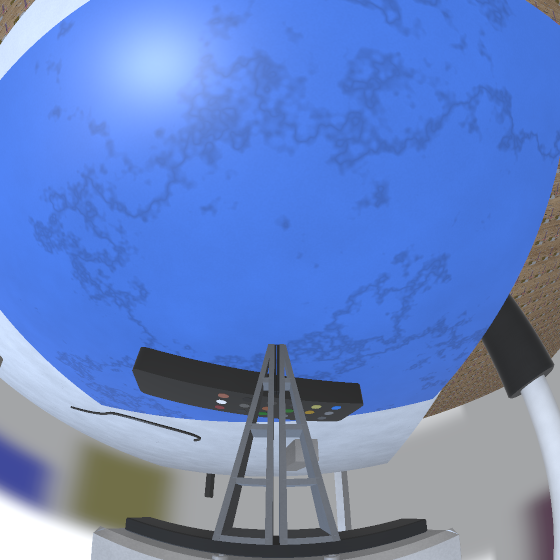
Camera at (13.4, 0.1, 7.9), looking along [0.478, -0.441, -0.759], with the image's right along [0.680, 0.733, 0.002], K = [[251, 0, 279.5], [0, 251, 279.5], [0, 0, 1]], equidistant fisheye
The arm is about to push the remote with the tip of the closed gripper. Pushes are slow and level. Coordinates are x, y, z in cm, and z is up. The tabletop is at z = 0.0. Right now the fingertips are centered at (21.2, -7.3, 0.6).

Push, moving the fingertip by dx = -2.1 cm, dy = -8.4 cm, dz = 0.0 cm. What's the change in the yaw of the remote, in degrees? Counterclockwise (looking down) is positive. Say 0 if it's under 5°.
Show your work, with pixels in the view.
The push goes from (276, 346) to (167, 375).
In the view, it goes mostly left.
The center of mass is at (250, 395).
The push's line passes above the center of mass.
Pushing left, above the center of mass, turns it counterclockwise.
Answer: 14
